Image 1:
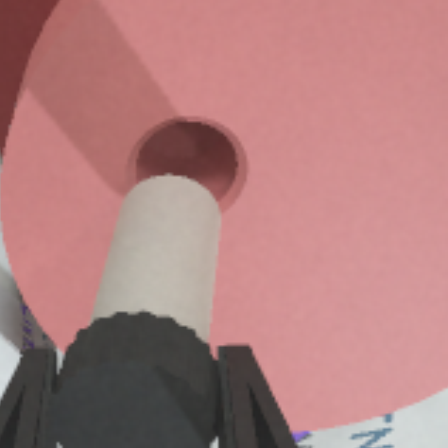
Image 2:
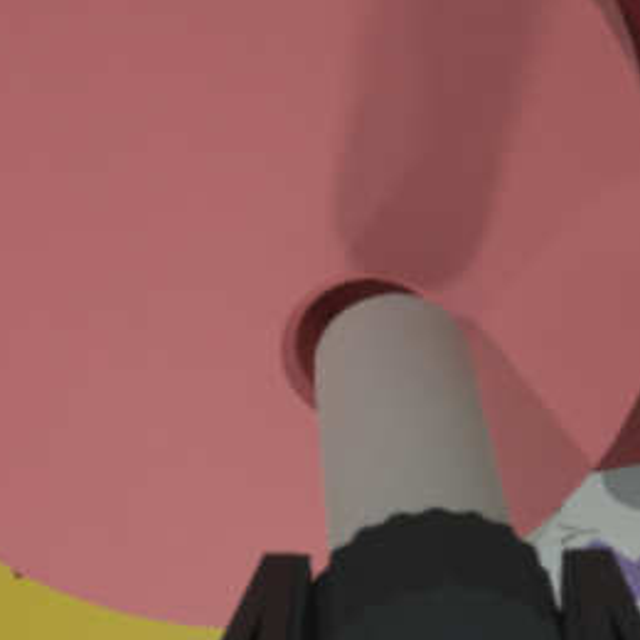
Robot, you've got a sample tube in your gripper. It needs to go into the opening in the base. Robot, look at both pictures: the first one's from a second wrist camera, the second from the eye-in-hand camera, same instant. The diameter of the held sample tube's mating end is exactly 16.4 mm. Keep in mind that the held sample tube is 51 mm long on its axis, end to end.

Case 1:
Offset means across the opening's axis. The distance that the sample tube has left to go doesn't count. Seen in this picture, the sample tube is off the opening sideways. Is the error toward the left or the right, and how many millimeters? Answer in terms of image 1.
Toward the left, 3.0 mm

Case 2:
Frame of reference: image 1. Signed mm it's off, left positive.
3.0 mm

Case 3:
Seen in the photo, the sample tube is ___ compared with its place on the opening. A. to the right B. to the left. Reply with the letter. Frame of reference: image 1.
B

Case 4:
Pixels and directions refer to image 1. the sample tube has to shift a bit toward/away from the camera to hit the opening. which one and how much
toward, 3.7 mm

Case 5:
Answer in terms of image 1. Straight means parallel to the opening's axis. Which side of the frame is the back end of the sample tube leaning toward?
Left

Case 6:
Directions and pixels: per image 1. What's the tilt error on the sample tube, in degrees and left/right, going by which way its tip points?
6° right
